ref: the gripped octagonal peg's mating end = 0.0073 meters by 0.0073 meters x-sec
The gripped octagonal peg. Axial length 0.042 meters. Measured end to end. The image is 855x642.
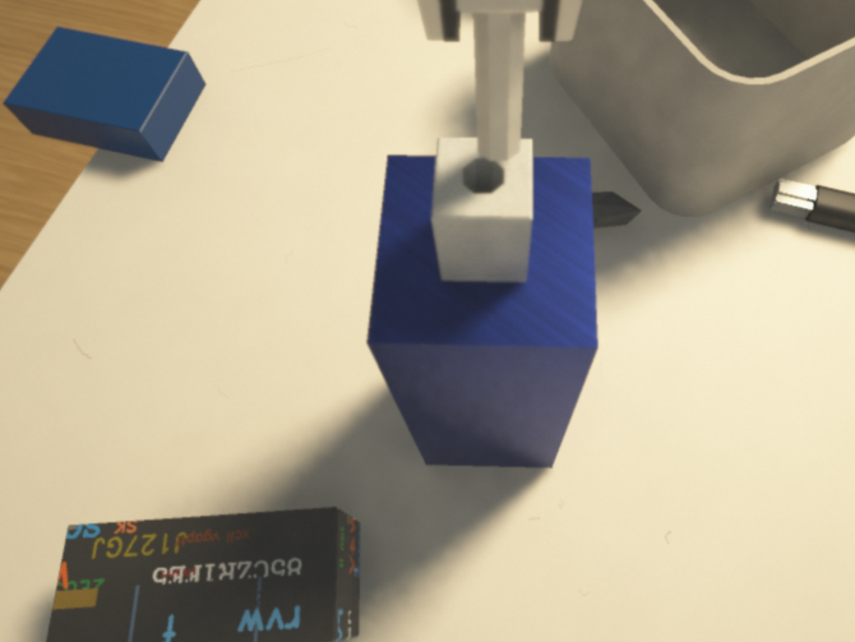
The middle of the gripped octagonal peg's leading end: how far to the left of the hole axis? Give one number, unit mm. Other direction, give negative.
-2.8

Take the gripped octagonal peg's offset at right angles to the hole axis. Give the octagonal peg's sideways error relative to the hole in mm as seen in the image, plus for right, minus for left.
+2.8 mm

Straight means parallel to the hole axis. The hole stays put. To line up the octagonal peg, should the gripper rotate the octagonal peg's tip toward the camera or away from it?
Rotate the tip 7° away from the camera.

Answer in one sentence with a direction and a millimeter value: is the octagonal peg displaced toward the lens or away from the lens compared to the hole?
It is displaced 3.5 mm away from the lens.
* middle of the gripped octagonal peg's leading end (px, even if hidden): (498, 147)
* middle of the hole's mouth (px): (483, 176)
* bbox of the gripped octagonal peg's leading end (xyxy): [479, 133, 517, 160]
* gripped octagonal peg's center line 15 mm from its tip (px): (499, 75)
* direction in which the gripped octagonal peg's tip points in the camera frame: [0.01, 0.52, 0.85]
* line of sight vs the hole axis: 36 deg
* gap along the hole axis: 3.5 mm
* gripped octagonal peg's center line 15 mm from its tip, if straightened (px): (498, 84)
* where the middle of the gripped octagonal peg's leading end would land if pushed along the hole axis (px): (498, 159)
